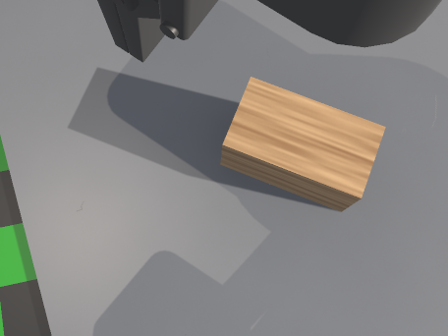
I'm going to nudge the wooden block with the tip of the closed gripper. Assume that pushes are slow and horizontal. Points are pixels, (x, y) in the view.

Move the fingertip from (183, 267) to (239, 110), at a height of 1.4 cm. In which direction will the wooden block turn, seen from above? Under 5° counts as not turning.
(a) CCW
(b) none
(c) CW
c
